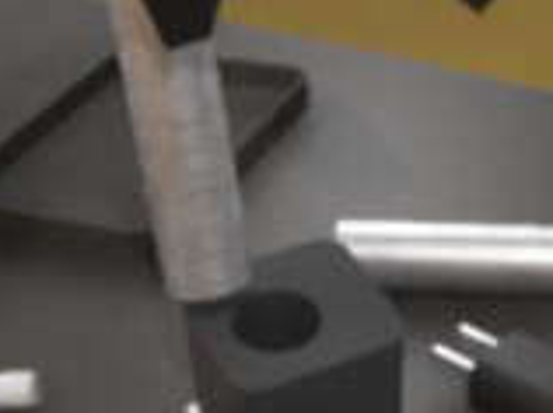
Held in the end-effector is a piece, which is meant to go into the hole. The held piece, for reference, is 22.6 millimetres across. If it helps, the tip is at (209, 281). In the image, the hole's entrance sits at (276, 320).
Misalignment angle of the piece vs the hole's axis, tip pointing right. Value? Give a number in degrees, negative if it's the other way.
4.6
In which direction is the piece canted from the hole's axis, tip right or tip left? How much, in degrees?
Right, 4.6°
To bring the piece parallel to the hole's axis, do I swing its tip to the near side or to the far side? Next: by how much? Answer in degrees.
Far side, 18.2°
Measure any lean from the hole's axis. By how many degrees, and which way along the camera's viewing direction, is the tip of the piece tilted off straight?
18.2° toward the camera
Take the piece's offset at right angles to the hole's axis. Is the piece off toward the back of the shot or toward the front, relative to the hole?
Toward the back
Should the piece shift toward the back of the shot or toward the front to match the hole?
Toward the front
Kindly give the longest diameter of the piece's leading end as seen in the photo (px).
88 px
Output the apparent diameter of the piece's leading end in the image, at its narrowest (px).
34 px
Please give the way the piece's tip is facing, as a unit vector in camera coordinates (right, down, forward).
[0.12, 0.90, 0.41]
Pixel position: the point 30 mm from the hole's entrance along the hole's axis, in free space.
(269, 228)
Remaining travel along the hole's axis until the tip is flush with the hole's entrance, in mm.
7.6 mm
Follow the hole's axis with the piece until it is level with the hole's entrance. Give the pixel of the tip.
(212, 303)
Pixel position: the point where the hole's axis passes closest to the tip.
(274, 298)
